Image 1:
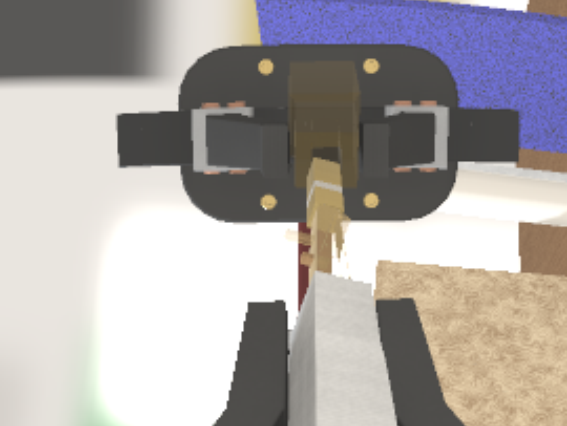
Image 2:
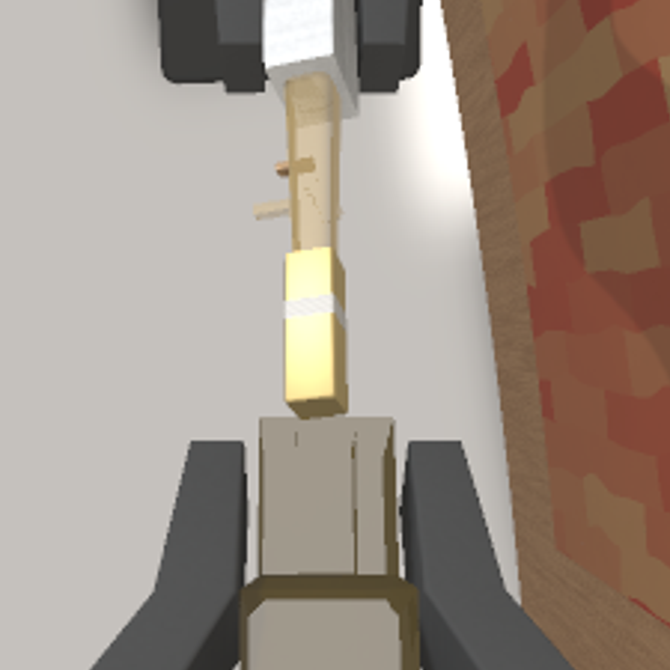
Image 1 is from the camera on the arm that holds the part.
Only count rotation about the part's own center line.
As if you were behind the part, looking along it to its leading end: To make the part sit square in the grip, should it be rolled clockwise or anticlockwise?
anticlockwise

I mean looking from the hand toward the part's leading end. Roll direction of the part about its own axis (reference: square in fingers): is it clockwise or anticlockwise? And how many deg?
clockwise, 17°

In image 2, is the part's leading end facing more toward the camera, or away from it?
toward
